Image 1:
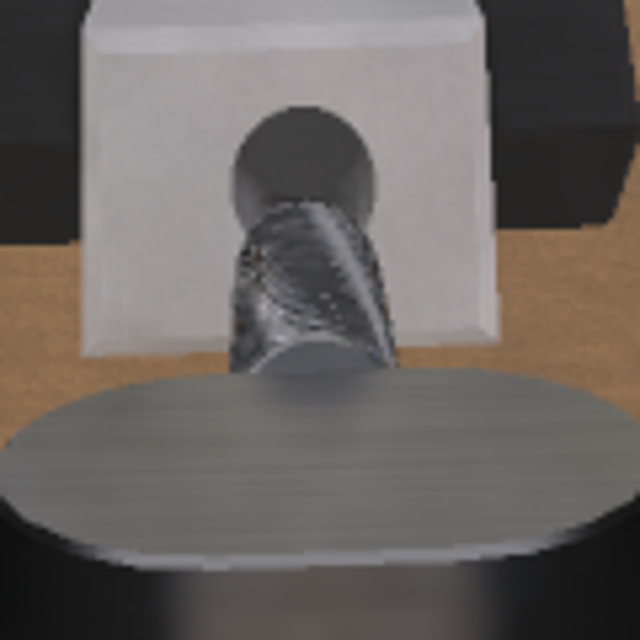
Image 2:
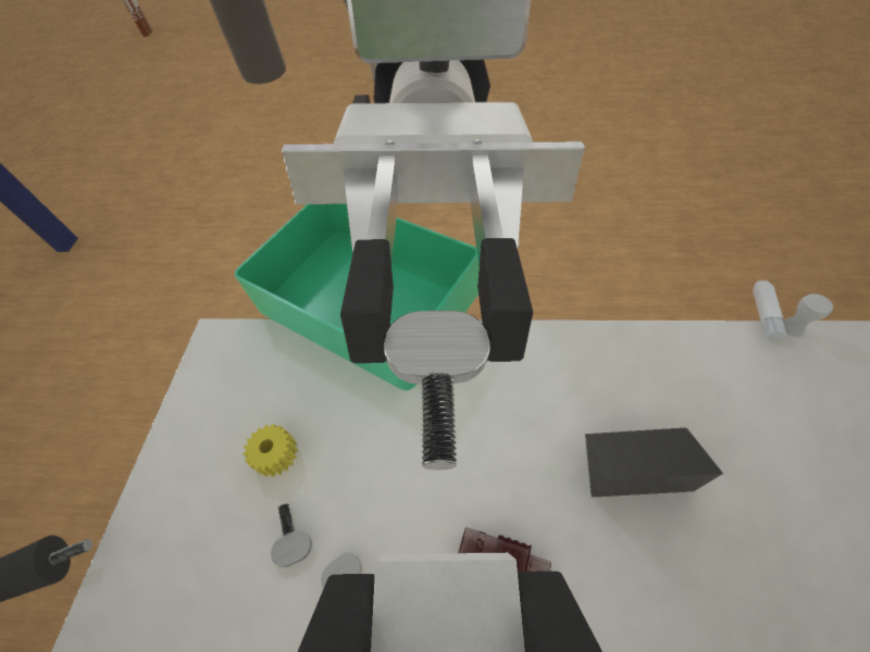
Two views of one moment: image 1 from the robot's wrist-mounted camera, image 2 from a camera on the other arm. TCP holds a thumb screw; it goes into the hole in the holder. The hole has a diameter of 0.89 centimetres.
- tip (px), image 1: (306, 279)
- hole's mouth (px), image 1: (303, 185)
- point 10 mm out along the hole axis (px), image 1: (307, 234)
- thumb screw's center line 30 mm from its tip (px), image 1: (326, 521)
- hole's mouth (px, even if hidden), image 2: (439, 556)
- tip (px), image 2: (439, 466)
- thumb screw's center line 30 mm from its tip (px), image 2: (436, 346)
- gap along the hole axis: 17.4 mm
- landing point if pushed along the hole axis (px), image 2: (441, 556)
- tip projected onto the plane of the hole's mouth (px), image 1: (299, 188)
